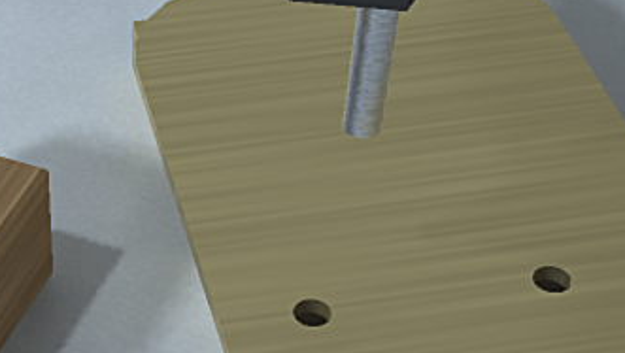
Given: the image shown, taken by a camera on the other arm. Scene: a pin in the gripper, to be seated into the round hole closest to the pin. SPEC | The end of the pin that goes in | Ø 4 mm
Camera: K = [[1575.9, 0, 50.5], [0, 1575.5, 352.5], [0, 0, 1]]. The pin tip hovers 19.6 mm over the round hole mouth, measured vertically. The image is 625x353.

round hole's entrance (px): [312, 312]
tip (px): [362, 126]
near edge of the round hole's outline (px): [310, 326]
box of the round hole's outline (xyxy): [293, 299, 331, 326]
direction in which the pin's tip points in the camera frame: [0.03, 0.68, 0.73]
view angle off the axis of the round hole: 45°
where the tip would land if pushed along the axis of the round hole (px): [342, 263]
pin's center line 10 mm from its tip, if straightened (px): [373, 46]

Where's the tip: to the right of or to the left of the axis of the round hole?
right

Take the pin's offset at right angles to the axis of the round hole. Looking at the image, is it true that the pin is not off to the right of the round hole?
No

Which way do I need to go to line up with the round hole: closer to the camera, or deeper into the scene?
Closer to the camera.

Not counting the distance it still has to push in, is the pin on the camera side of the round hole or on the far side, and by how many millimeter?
On the far side, 8 mm.

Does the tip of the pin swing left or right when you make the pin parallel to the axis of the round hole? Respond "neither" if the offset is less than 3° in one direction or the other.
neither
